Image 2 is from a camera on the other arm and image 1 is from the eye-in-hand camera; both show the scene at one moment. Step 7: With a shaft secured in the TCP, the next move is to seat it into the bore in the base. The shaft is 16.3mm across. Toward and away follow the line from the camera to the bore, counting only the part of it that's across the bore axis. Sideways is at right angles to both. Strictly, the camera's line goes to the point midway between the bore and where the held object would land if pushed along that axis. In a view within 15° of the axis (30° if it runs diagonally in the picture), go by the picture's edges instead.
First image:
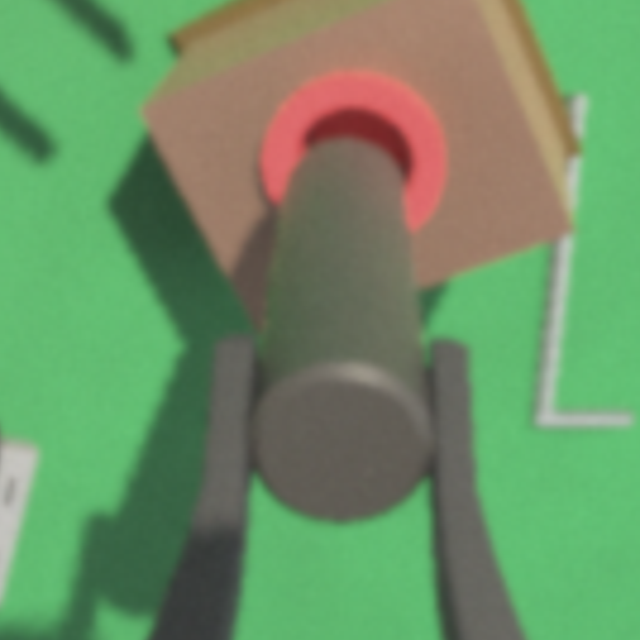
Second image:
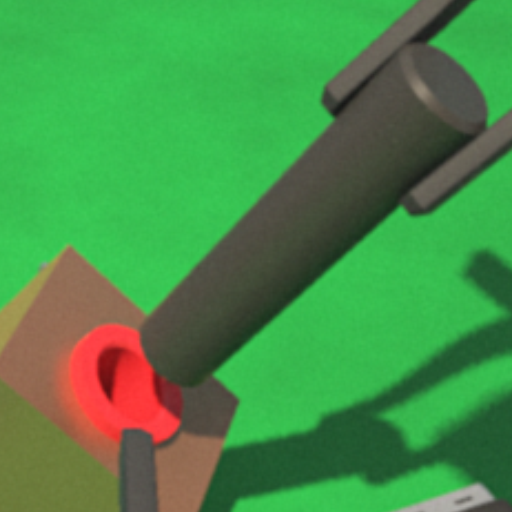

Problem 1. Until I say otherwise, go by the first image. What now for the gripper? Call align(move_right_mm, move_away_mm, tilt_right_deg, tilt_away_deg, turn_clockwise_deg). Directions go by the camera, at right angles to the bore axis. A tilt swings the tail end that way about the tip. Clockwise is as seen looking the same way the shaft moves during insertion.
align(0.0, 0.1, -5, 4, 0)
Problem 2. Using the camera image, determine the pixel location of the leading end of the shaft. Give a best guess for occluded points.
(344, 195)
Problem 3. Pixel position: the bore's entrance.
(353, 166)
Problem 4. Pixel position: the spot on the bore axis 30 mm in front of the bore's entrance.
(328, 250)
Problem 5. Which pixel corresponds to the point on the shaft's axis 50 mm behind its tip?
(342, 361)
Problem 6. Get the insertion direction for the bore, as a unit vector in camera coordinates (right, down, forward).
[0.13, -0.52, 0.84]
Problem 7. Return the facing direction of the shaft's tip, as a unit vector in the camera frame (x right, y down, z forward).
[0.03, -0.49, 0.87]
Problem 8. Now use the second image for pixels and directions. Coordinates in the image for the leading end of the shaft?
(171, 353)
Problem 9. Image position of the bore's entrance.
(133, 382)
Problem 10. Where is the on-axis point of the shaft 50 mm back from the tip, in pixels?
(359, 170)
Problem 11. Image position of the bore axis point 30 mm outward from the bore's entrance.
(239, 303)
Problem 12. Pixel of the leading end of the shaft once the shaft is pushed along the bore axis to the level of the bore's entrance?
(132, 382)
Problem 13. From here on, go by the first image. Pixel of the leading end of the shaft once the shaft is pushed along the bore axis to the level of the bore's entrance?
(353, 165)
